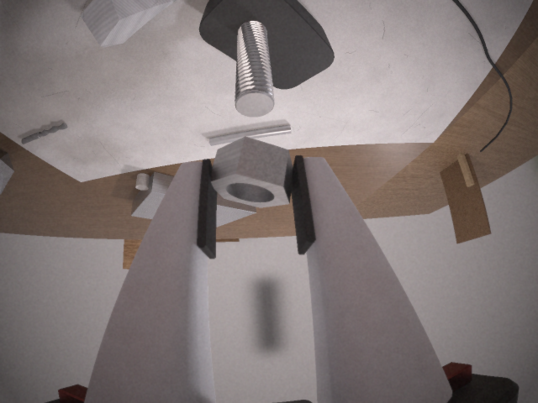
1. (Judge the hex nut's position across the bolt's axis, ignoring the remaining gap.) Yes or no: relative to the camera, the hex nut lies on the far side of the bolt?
Yes
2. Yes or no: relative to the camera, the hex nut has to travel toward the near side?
Yes
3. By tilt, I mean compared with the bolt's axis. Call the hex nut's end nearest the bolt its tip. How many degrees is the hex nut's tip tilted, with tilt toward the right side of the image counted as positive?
13°
